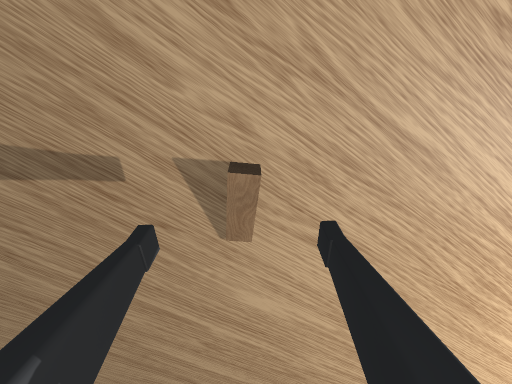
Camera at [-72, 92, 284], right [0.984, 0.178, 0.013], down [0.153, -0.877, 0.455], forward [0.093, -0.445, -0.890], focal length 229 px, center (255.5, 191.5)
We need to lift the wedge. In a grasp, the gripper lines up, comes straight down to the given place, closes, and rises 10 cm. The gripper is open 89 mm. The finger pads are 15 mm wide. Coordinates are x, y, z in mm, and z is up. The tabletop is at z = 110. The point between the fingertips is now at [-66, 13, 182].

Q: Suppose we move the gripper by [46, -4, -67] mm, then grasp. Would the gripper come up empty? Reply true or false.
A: true

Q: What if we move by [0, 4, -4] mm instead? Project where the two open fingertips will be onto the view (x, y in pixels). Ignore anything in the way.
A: [159, 226] and [318, 223]

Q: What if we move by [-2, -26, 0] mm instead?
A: [153, 271] and [301, 267]

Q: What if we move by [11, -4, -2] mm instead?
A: [178, 243] and [333, 239]

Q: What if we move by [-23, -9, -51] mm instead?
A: [151, 200] and [268, 197]

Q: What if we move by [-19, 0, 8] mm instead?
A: [113, 242] and [286, 238]

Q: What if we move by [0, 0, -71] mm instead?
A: [189, 183] and [296, 180]

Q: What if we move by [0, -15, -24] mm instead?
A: [170, 232] and [302, 229]

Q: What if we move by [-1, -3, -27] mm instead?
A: [171, 214] and [304, 211]
